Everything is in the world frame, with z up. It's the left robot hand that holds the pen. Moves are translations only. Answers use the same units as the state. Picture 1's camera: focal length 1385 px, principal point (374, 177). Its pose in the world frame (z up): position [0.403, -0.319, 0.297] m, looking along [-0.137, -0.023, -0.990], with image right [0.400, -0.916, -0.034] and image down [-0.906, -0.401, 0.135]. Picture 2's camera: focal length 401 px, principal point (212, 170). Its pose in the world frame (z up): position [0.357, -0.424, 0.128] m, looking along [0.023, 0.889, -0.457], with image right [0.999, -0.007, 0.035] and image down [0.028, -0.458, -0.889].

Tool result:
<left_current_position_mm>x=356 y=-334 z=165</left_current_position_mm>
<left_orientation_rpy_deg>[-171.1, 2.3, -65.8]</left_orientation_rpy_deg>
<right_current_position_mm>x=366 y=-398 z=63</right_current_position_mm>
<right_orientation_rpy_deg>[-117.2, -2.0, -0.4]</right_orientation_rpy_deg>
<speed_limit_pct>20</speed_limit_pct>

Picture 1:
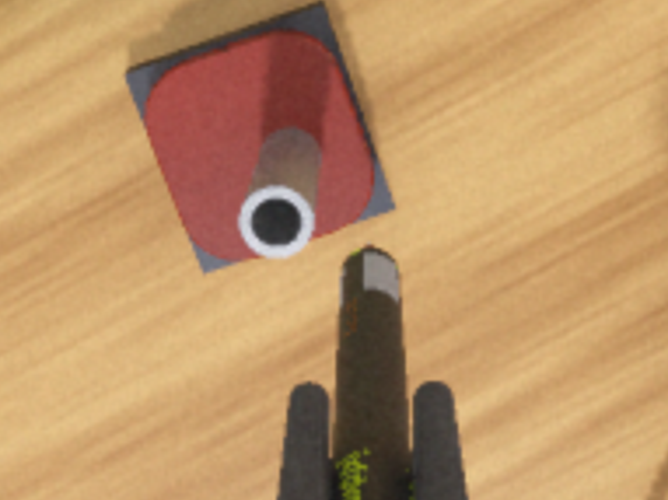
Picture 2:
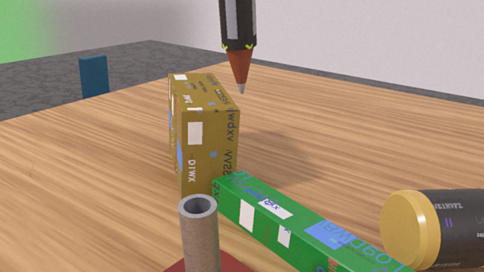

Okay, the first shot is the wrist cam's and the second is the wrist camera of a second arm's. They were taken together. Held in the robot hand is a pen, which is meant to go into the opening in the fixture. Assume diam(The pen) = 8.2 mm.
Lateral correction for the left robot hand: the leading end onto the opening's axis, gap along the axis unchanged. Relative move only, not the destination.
x=-15 y=11 z=0
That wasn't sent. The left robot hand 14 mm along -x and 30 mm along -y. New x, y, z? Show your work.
Now at x=356 y=-334 z=165
Move by x=-14 y=-30 z=0
x: 356 - 14 = 342
y: -334 - 30 = -364
z: 165 + 0 = 165
Answer: x=342 y=-364 z=165
